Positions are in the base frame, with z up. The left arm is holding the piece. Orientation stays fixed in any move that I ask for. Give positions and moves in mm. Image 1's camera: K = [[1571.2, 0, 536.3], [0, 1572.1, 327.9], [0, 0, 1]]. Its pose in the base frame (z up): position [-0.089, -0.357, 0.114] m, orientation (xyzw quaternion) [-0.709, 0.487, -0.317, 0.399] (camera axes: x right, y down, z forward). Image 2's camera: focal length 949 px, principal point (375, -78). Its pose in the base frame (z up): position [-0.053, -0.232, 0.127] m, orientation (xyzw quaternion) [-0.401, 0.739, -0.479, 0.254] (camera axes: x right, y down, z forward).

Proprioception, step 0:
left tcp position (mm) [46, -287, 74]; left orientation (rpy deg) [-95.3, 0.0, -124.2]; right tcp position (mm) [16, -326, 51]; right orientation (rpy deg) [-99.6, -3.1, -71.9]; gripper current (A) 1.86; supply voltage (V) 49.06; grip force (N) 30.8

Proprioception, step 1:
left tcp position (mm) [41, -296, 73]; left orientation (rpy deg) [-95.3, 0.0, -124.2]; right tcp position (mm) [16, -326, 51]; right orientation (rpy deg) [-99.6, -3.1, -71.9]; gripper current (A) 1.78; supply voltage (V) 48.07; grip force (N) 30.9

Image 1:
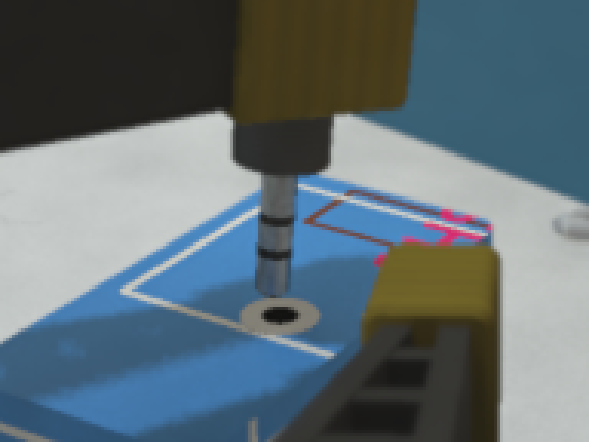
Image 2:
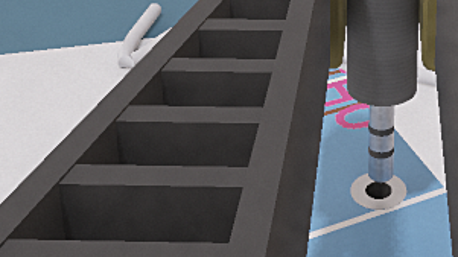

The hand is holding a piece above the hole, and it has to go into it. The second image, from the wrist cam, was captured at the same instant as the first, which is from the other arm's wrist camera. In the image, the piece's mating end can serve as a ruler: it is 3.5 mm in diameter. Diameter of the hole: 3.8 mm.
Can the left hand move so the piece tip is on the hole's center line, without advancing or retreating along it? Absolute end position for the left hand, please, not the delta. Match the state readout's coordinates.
[42, -296, 73]

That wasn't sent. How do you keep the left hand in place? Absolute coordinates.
[41, -296, 73]
